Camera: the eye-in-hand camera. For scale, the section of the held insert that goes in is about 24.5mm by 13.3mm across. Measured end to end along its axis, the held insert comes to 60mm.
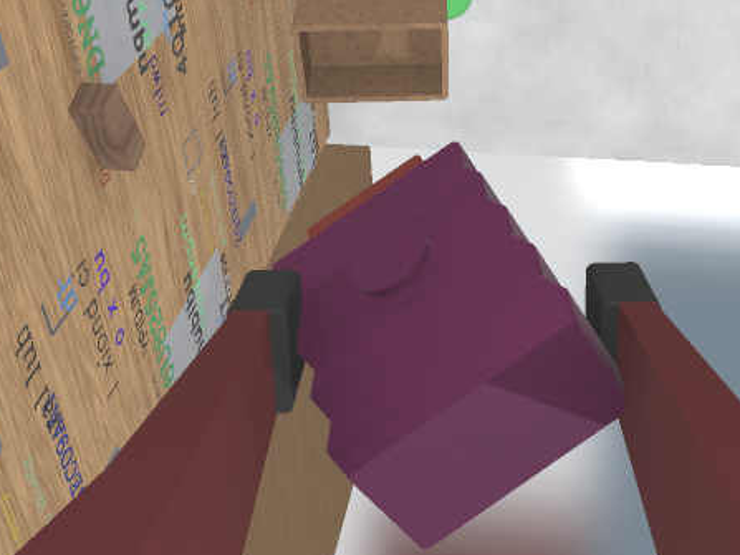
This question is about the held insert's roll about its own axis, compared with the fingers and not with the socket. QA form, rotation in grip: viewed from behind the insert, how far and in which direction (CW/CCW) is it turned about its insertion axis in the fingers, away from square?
29° CCW
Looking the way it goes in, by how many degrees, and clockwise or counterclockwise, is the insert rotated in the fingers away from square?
It's rotated 29° counterclockwise away from square.
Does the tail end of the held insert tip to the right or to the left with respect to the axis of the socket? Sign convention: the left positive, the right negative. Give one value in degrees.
-16
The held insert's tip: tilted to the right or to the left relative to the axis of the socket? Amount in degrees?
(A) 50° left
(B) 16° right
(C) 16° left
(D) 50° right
C
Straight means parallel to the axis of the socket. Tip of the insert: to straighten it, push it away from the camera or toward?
Toward
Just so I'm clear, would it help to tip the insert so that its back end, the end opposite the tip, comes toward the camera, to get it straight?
No
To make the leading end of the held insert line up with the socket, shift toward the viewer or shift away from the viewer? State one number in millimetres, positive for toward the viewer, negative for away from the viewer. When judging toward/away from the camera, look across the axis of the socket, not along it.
+16.6
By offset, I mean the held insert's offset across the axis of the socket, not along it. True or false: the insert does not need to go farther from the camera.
True
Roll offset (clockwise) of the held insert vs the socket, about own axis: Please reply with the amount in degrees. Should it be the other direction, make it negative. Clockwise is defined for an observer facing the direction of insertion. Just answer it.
-27
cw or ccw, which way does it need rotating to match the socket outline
cw
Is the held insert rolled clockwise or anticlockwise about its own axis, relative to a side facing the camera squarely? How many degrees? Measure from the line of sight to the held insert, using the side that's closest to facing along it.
Anticlockwise, 9°
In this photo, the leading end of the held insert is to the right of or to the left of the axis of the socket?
Right
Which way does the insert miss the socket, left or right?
right
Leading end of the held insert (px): (379, 214)
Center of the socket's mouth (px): (372, 64)
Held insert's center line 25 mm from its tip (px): (419, 291)
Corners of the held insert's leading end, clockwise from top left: (309, 227), (415, 154), (447, 201), (345, 270)
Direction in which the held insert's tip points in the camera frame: [-0.33, -0.47, 0.82]
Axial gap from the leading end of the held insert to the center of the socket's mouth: 24.1 mm
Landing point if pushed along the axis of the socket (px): (383, 132)
